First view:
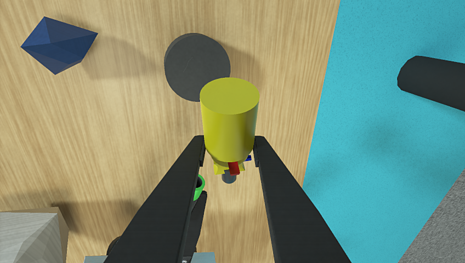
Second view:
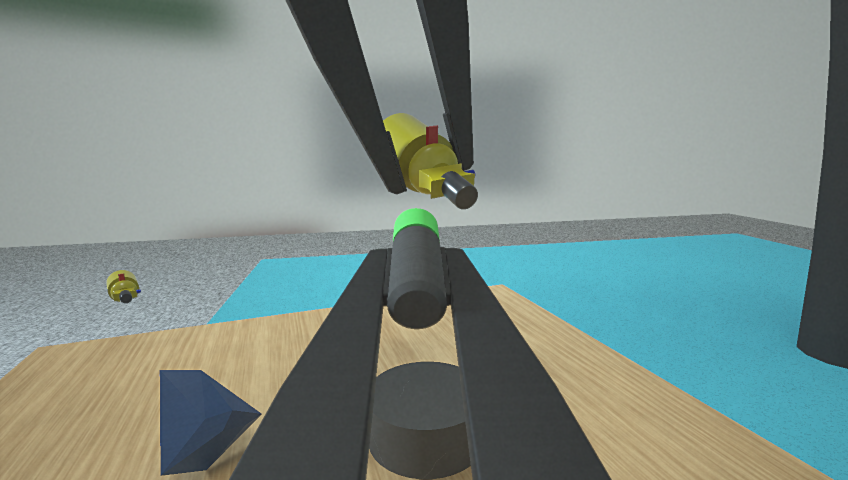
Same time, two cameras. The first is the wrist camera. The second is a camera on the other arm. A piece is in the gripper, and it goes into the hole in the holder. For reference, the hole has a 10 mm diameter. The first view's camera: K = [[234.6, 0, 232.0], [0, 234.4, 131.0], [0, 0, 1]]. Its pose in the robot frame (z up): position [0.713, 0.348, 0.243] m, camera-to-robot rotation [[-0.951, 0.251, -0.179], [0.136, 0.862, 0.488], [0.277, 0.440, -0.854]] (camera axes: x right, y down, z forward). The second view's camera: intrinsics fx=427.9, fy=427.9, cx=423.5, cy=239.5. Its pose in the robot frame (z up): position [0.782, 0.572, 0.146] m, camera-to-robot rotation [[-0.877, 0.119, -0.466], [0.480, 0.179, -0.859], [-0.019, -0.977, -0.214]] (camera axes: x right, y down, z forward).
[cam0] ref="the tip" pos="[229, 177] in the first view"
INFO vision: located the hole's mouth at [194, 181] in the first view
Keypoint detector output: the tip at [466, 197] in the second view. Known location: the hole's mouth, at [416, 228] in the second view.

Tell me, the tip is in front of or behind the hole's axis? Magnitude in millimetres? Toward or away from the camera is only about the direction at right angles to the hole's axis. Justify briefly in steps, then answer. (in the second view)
The second view: tip at [466, 197], hole at [416, 228]
The first view: tip at [229, 177], hole at [194, 181]
Let g be the gap along the axis, d the offset away from the second view's camera, and s the offset to the right in the second view
s ≈ 18.8 mm
In the second view it looks 10.6 mm out along the axis: 0.44 g - 0.89 d + 0.14 s = 10.6
In the first view it looks 10.9 mm out along the axis: 0.66 g + 0.72 d + 0.21 s = 10.9
Solving: g = 13.2 mm, d = -2.4 mm
So: In front, 2.4 mm

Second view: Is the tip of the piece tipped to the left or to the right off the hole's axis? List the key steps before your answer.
Tip at [466, 197]
50 mm back along its center line: [412, 151]
If it were straight, that would be at [454, 157]
The difference has a component of 41.3 px to the left
At about 2.21 px/mm, that's 41.3 / 2.21 = 18.7 mm
Its tail end leans asin(18.7 / 50) = 22° that way, so its tip points to the right
So: Right

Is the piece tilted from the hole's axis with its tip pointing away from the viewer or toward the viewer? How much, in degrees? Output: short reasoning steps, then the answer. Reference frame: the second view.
Tip at [466, 197]
50 mm back along its center line: [412, 151]
If it were straight, that would be at [454, 157]
The difference has a component of 15.0 px toward the viewer
At about 2.16 px/mm, that's 15.0 / 2.16 = 6.9 mm
Its tail end leans asin(6.9 / 50) = 8° that way, so its tip points away from the viewer
So: Away, 8 degrees

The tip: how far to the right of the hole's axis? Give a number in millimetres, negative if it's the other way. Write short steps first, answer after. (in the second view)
Tip at [466, 197], hole at [416, 228]
Gap along the axis ≈ 13.4 mm
Pushed straight in, it lands at [471, 213]
Its miss has a component of 56.9 px to the right
Scale that way ≈ 3.03 px/mm
Offset = 56.9 / 3.03 = 18.8 mm
So: 18.8

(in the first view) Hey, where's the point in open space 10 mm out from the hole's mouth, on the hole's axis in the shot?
[199, 171]

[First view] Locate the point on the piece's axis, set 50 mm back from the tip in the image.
[229, 120]

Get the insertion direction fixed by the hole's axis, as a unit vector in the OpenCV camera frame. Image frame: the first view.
[-0.38, 0.73, 0.56]

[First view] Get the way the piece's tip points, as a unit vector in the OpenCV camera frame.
[-0.01, 0.69, 0.73]

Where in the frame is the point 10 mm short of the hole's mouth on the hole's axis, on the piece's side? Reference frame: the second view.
[416, 216]

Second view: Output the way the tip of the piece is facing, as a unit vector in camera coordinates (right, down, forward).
[0.41, 0.49, -0.77]

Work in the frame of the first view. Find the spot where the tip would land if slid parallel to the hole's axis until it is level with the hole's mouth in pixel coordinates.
[221, 190]
